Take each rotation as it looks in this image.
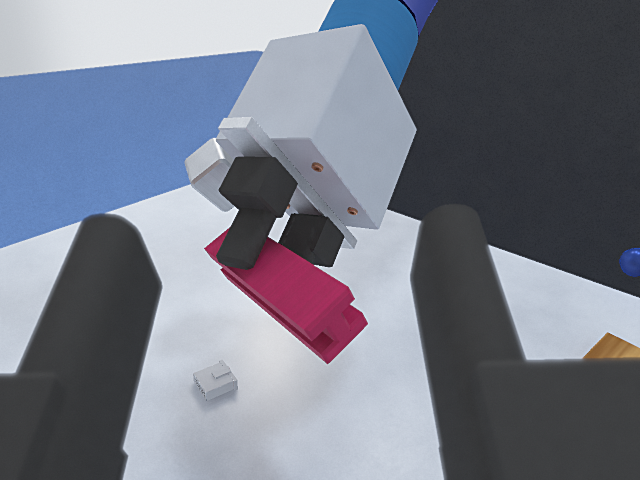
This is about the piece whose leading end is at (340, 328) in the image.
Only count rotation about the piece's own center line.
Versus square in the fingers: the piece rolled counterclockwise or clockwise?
clockwise

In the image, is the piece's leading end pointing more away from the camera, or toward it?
toward
